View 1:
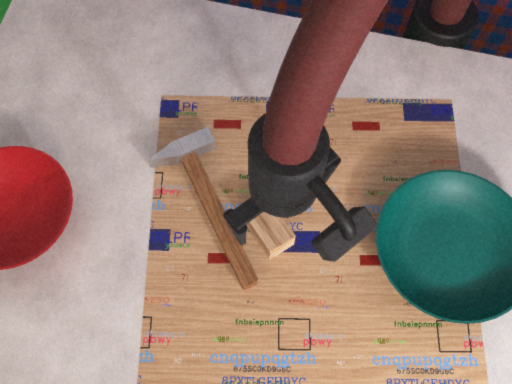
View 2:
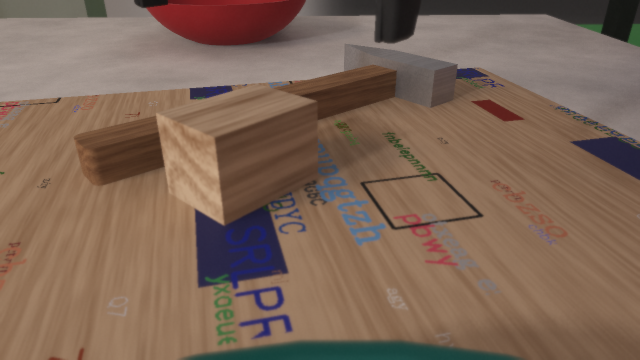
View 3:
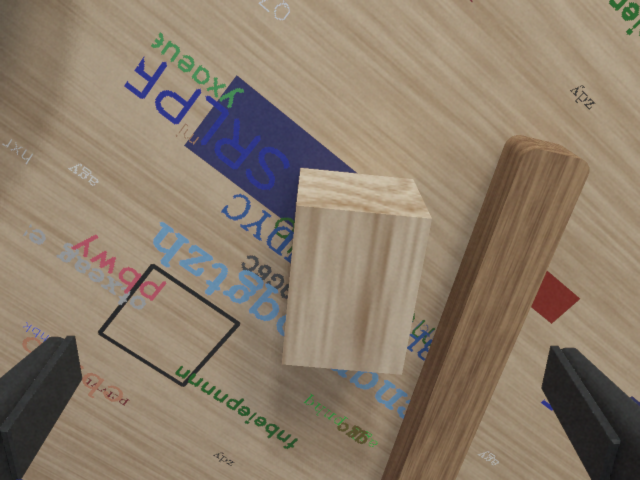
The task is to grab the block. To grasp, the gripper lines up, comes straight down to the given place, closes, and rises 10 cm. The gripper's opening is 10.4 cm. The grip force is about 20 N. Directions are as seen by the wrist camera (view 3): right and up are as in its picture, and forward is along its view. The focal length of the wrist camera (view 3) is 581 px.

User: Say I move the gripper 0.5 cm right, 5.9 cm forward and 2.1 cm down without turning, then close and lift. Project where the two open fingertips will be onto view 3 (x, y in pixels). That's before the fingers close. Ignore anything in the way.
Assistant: (171, 383) and (490, 390)

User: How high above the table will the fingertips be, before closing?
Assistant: 2.1 cm

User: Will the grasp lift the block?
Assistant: No.

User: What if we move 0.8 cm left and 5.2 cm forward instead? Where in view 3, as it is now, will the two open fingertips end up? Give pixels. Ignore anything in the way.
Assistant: (121, 323) and (454, 330)

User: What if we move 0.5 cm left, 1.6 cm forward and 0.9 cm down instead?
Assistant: (85, 378) and (499, 386)
